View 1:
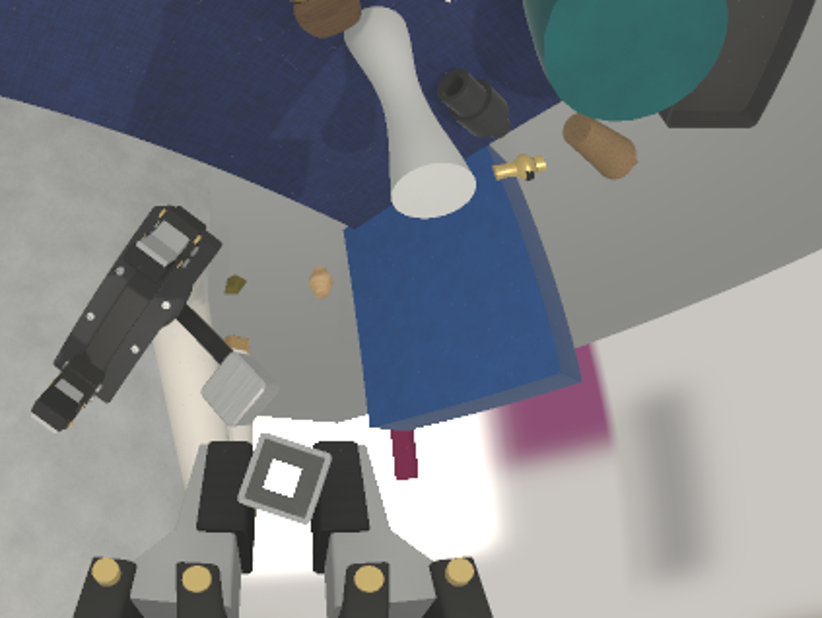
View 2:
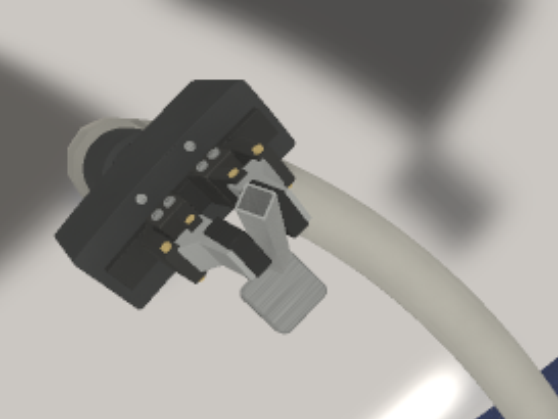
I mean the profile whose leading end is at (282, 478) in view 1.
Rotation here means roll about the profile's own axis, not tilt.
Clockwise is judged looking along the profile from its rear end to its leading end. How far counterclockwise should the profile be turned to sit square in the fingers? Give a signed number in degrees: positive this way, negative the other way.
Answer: +19

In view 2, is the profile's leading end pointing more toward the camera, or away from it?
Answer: toward

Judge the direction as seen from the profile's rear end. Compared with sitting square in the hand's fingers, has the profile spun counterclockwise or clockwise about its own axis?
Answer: clockwise

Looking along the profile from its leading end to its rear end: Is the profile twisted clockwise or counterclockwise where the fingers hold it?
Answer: counterclockwise

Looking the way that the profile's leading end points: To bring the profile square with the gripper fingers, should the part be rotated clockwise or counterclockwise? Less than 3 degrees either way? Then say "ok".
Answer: counterclockwise
